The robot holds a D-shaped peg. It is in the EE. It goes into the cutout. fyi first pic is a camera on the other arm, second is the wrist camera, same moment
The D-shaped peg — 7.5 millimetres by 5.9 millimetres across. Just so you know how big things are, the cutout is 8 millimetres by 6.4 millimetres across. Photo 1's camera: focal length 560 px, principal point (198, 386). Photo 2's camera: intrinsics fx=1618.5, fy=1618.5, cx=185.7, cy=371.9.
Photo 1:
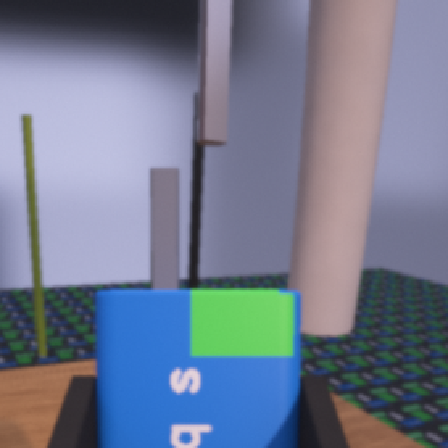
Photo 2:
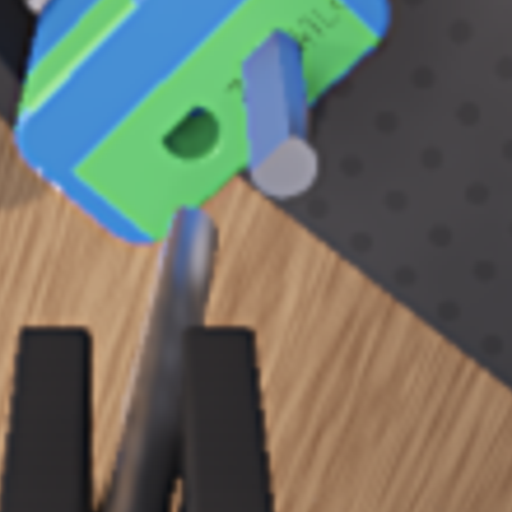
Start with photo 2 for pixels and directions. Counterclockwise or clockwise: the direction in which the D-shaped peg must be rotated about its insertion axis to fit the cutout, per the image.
clockwise

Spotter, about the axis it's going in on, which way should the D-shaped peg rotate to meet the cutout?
Clockwise

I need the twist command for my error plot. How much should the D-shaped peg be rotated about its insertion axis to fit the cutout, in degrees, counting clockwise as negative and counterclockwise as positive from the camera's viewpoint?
-26°

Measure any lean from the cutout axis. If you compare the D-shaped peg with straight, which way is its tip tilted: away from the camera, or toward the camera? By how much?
Away from the camera, 3 degrees

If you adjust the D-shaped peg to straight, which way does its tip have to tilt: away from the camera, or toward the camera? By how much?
Toward the camera, 3 degrees

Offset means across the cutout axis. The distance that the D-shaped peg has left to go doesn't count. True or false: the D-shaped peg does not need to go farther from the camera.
False

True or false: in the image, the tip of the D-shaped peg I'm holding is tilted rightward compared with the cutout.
True
